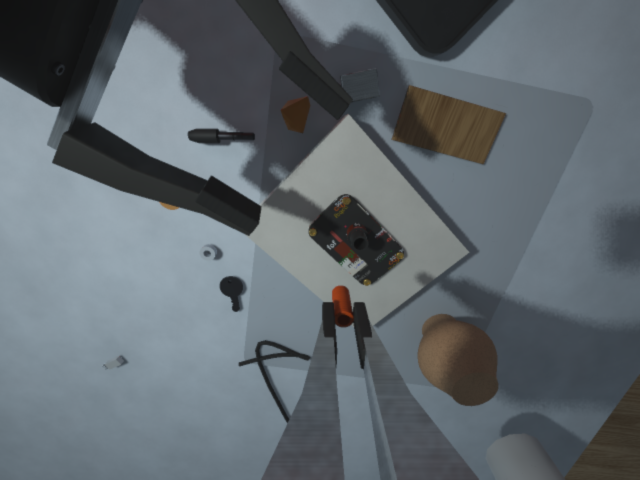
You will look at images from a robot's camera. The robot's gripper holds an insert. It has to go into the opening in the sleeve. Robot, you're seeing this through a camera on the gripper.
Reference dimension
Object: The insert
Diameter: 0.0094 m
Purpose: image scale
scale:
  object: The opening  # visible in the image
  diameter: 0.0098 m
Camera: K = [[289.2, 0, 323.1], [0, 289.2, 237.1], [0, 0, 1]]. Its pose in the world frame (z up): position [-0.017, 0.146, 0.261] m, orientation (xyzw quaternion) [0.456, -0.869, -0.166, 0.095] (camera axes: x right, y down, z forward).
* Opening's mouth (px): (360, 243)
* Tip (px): (340, 292)
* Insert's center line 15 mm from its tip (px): (342, 310)
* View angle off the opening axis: 25 degrees
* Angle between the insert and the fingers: 2 degrees
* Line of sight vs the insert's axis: 35 degrees
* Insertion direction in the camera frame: [-0.01, -0.38, 0.93]
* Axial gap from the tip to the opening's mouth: 69.4 mm
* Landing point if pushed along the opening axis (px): (334, 242)
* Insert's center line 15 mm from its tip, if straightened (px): (342, 309)
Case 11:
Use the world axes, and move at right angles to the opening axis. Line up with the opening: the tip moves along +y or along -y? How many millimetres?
15.2 mm -y
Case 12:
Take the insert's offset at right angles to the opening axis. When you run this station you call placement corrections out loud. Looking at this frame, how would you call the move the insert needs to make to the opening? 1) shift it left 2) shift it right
2
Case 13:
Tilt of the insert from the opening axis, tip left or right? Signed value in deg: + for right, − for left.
0
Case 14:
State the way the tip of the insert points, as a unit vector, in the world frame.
[0.03, -0.01, -1.00]
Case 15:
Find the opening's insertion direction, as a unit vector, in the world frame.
[0.00, 0.00, -1.00]
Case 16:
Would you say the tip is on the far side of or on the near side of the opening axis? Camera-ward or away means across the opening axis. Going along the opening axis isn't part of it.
Near side
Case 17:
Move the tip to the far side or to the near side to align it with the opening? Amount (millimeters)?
6.2 mm to the far side
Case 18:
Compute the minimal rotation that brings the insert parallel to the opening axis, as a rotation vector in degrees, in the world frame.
[1, 2, 0]
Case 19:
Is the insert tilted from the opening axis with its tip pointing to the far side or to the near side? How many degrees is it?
2 degrees to the near side
